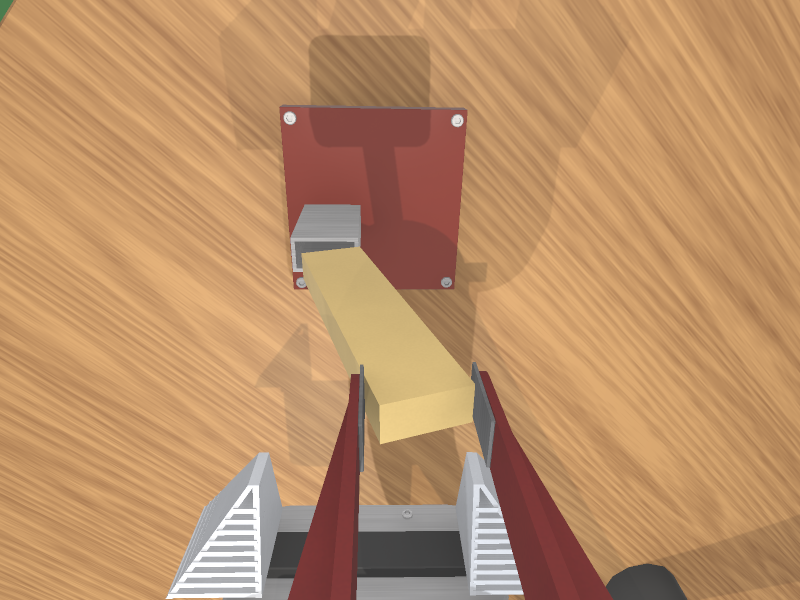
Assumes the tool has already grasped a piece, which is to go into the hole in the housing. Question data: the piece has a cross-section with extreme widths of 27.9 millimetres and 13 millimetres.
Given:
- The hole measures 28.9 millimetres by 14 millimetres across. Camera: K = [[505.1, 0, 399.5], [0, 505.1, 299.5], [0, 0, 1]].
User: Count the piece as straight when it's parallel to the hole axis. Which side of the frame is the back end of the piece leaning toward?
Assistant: Right
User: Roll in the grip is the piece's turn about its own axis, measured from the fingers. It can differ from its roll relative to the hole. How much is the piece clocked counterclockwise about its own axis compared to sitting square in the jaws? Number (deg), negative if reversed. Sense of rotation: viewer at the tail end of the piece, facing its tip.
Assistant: 0
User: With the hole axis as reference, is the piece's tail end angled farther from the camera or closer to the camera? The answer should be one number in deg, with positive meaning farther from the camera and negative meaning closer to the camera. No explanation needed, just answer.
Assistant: -5
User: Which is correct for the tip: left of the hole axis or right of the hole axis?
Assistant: right
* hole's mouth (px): (325, 255)
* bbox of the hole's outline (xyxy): [294, 241, 354, 268]
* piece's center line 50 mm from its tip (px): (359, 306)
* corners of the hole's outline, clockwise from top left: (294, 241), (354, 241), (354, 268), (296, 268)
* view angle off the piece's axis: 24 deg
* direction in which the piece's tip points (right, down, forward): [-0.33, -0.41, 0.85]
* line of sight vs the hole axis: 22 deg
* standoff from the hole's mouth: 10.0 mm
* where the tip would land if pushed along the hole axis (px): (333, 255)
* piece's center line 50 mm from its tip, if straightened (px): (322, 311)
